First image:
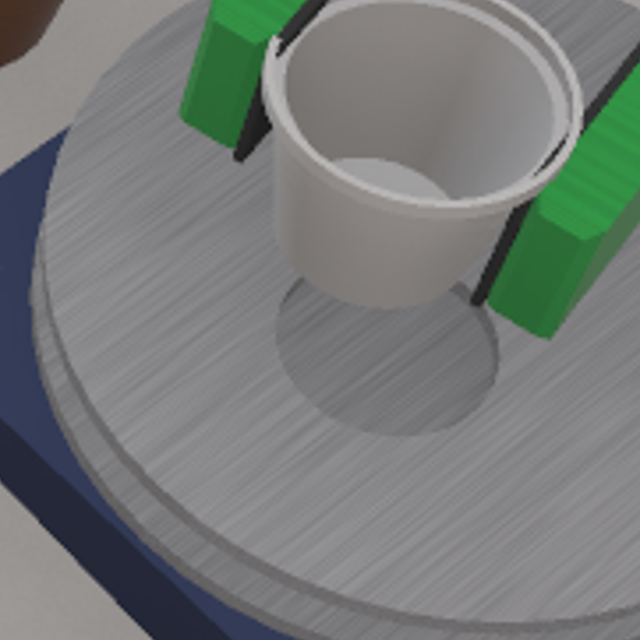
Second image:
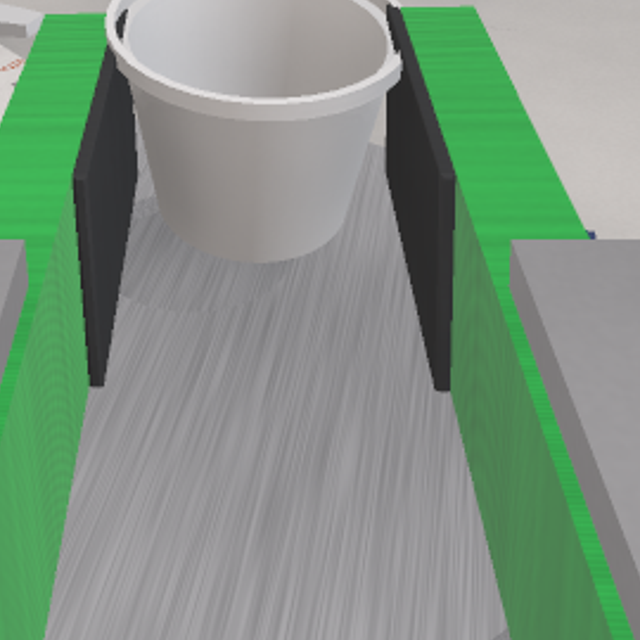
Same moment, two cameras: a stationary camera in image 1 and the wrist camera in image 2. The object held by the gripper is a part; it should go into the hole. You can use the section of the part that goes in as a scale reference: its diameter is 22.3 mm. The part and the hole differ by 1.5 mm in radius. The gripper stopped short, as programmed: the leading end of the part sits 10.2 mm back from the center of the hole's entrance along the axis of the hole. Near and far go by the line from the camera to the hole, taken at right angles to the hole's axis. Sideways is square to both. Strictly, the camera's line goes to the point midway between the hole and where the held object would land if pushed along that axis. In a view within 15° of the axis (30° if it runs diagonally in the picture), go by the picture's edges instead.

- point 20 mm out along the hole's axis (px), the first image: [427, 243]
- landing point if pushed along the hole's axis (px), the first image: [353, 281]
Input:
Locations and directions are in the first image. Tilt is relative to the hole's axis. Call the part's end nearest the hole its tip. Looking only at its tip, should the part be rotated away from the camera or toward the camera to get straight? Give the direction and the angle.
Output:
Away from the camera, 5°
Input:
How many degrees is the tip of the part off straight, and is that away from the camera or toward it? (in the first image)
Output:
5°, toward the camera
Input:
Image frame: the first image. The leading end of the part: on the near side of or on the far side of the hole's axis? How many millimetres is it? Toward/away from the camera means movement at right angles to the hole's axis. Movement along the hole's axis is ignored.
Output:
6 mm to the far side
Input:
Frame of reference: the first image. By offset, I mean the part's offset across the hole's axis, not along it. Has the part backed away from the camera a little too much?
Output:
Yes
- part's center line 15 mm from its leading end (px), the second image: [254, 90]
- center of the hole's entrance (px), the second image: [192, 246]
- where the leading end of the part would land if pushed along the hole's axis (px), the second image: [251, 271]
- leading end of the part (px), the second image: [251, 198]
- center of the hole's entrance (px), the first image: [387, 342]
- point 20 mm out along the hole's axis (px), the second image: [188, 104]
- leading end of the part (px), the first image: [372, 231]
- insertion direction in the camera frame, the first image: [0.00, 0.50, 0.87]
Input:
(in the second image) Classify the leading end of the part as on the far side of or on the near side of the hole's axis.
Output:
near side
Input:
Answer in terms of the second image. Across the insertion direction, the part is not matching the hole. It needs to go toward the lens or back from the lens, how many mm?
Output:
Back from the lens, 5 mm.
